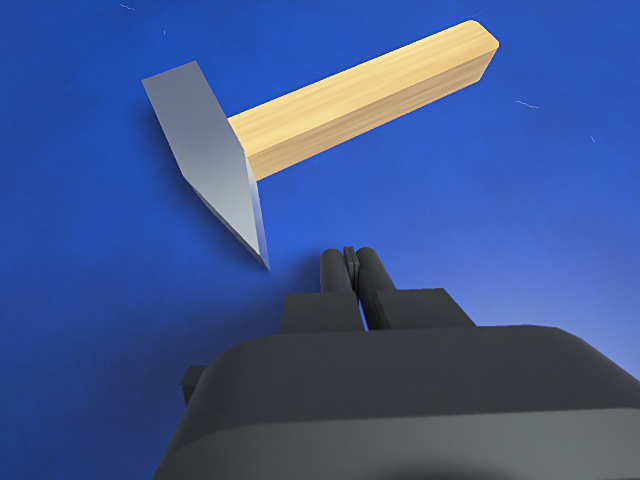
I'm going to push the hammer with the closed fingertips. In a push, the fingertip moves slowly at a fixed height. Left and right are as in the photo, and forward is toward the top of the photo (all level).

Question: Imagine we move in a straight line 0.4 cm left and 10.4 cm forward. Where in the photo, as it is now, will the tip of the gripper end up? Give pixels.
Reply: (336, 98)

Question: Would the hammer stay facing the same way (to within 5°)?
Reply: No
